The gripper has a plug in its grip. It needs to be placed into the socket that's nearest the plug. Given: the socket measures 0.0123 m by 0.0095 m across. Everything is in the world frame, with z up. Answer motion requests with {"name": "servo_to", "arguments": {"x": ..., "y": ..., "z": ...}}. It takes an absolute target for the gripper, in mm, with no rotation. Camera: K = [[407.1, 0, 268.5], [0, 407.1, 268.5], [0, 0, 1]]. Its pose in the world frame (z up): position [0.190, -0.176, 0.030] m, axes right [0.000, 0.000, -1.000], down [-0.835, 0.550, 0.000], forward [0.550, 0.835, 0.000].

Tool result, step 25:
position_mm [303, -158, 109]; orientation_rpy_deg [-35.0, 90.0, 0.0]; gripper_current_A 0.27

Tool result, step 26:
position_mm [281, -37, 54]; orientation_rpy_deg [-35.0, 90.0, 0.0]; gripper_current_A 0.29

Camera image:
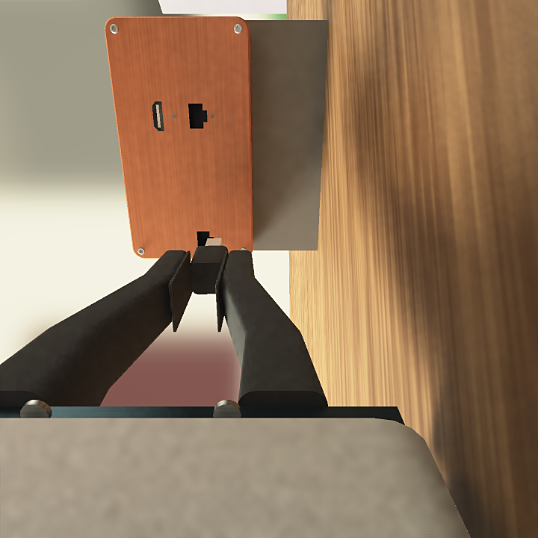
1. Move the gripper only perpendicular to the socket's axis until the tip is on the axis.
{"name": "servo_to", "arguments": {"x": 275, "y": -29, "z": 67}}
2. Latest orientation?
[-35.0, 90.0, 0.0]
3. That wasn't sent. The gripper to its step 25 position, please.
{"name": "servo_to", "arguments": {"x": 303, "y": -158, "z": 109}}
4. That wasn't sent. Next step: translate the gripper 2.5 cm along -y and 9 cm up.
{"name": "servo_to", "arguments": {"x": 281, "y": -62, "z": 144}}
